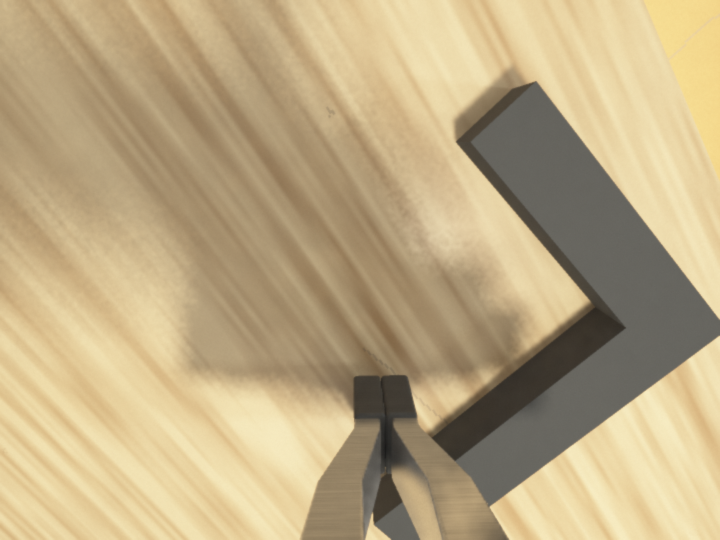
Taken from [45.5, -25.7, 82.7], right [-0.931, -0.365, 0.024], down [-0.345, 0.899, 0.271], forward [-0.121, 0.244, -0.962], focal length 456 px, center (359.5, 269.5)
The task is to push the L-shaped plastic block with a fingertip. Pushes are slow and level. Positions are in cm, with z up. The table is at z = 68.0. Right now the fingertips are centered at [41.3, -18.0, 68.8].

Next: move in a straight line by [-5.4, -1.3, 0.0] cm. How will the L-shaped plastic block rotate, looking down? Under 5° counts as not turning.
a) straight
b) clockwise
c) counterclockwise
c
